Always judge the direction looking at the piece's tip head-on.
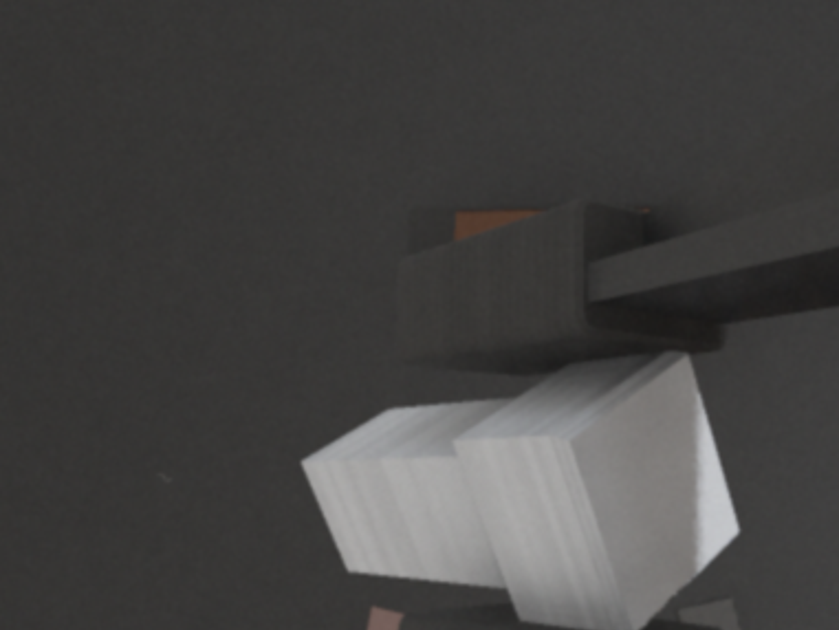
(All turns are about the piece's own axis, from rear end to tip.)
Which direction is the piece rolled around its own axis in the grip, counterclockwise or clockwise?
clockwise
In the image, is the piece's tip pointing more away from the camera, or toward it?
away
